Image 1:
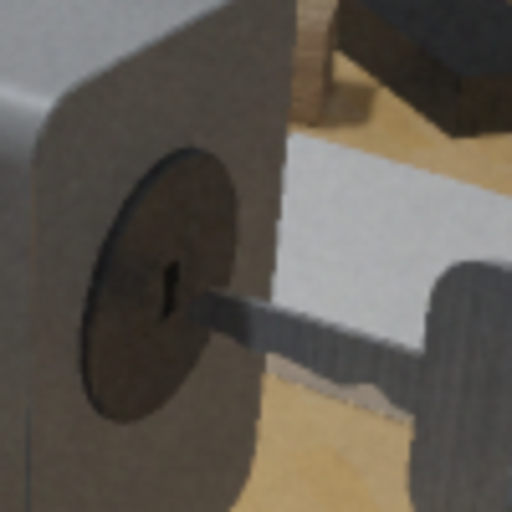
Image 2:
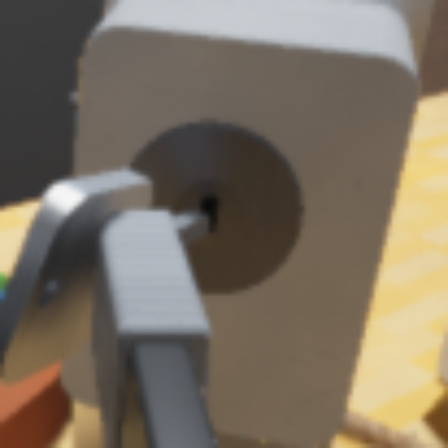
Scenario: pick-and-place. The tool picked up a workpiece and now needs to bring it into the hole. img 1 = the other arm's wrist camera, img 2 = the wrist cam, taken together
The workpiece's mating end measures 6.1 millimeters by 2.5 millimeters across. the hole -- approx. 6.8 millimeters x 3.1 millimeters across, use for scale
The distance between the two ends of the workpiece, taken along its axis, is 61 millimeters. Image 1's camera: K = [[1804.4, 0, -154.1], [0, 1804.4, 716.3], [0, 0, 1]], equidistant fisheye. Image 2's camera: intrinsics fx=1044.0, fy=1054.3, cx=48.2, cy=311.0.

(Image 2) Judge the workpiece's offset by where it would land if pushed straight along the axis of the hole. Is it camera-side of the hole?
No.
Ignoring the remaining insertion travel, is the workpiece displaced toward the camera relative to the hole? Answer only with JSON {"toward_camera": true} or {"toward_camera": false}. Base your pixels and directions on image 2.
{"toward_camera": false}
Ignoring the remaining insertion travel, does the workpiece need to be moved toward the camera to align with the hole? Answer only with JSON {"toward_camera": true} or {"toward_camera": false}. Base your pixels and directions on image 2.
{"toward_camera": true}
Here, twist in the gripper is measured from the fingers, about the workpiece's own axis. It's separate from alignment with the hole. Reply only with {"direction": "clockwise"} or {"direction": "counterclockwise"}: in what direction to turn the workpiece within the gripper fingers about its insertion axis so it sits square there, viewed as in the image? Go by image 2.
{"direction": "counterclockwise"}
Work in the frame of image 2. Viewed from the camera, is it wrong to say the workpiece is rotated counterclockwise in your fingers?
Yes
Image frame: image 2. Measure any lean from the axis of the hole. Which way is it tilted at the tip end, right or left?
right
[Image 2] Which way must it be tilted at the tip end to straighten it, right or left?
left
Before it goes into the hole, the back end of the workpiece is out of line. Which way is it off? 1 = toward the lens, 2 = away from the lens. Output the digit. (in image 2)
1
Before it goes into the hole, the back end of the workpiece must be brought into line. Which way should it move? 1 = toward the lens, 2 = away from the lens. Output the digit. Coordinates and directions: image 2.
2
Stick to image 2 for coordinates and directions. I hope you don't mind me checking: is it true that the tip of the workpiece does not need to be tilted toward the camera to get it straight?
No
